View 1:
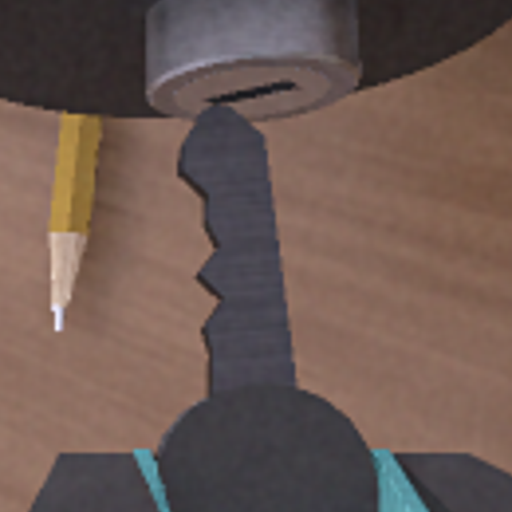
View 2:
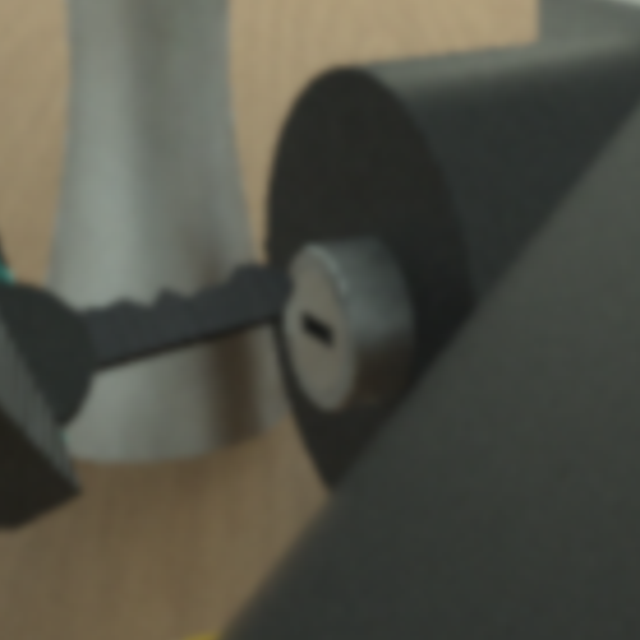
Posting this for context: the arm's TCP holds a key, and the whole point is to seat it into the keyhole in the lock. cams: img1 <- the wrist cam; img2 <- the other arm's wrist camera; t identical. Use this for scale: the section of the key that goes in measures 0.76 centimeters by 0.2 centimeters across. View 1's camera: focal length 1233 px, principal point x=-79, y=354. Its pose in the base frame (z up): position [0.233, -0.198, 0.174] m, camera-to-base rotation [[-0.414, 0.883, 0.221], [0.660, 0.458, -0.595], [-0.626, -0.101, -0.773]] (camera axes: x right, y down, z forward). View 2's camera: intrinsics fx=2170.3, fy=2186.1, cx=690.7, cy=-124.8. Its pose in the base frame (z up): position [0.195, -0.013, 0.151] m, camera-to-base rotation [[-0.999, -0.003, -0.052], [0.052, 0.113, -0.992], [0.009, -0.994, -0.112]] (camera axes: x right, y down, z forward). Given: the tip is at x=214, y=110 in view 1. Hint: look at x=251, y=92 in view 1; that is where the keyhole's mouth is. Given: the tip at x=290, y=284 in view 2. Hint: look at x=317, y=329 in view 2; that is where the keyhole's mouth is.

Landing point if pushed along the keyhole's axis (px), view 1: x=213, y=79
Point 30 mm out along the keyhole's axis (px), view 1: x=263, y=423
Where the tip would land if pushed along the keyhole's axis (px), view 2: x=312, y=280

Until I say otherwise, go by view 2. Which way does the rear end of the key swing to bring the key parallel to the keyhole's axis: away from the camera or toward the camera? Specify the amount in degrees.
Away, 2°

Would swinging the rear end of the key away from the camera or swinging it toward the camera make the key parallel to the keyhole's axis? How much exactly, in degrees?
Away, 2°

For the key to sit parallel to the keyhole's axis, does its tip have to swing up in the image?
No

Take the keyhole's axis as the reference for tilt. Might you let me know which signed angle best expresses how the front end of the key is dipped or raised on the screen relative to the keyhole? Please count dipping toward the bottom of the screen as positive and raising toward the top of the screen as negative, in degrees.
-5°
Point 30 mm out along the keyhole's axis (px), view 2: x=58, y=379
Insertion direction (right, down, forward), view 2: [0.82, -0.06, 0.57]
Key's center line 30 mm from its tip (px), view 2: x=35, y=353

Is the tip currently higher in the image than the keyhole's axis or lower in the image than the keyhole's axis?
Higher

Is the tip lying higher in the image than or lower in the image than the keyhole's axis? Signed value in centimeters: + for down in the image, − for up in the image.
-0.55

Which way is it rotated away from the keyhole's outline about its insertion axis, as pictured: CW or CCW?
CW

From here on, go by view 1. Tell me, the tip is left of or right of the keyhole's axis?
Left

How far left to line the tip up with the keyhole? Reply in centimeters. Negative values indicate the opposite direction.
-0.32
